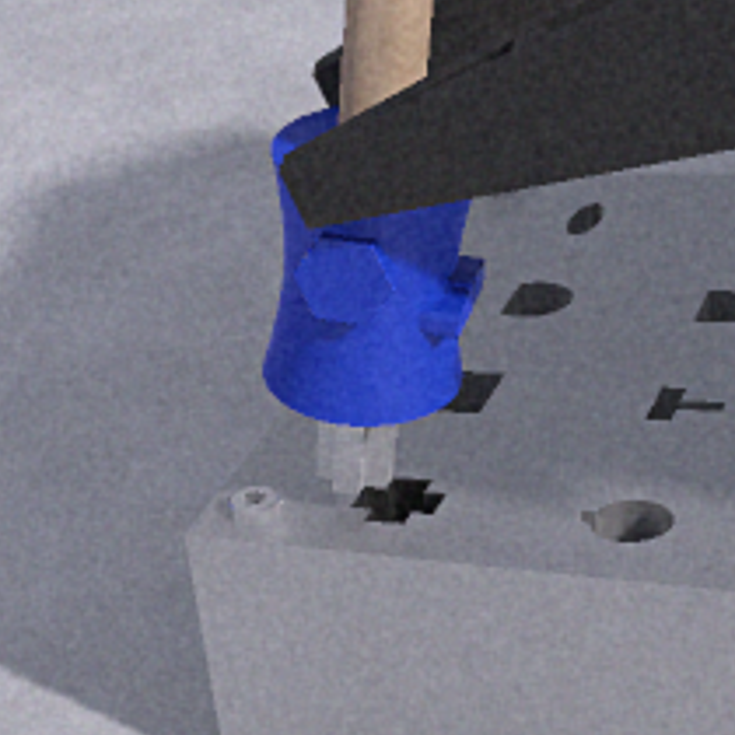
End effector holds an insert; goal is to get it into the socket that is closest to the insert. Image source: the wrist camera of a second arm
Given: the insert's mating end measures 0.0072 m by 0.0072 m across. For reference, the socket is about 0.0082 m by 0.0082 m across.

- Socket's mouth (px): (398, 500)
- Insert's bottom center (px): (354, 476)
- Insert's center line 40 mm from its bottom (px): (382, 94)
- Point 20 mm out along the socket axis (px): (377, 317)
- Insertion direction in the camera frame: [0.18, 0.84, 0.50]
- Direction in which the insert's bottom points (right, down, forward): [0.02, 0.81, 0.58]
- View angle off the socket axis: 59.8 degrees
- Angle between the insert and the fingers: 62.1 degrees
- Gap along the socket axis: 2.4 mm
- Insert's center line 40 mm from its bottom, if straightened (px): (304, 88)
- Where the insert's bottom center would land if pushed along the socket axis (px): (357, 496)
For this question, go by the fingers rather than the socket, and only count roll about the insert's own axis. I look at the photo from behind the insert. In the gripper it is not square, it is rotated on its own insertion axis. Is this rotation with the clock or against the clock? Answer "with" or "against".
with
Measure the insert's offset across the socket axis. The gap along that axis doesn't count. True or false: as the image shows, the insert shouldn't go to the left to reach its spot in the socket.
True
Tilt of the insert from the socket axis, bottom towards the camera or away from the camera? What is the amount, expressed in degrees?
Away, 4.2 degrees
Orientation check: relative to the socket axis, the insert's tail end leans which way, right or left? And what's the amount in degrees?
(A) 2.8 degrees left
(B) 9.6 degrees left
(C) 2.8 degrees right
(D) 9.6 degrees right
D
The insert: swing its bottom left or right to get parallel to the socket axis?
Right
